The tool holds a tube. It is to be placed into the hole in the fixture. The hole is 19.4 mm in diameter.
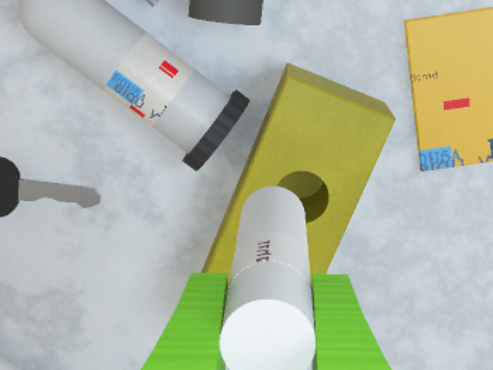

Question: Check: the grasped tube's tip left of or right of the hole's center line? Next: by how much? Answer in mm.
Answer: left, 8.9 mm

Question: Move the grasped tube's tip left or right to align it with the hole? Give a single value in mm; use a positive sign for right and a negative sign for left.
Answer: 8.9

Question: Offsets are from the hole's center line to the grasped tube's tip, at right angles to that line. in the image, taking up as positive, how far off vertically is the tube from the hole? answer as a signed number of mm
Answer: +19.6 mm

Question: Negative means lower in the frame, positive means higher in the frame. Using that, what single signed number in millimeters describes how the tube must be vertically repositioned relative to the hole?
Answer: -19.6 mm
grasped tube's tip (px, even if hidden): (273, 215)
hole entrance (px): (301, 197)
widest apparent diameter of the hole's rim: 55 px
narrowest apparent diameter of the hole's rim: 52 px
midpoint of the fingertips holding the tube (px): (269, 285)
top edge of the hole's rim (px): (301, 170)
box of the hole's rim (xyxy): [274, 170, 328, 223]
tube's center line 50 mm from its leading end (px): (269, 295)
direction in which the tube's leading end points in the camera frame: [0.01, -0.25, 0.97]
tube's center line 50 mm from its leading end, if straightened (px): (269, 296)
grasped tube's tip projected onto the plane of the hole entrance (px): (276, 142)
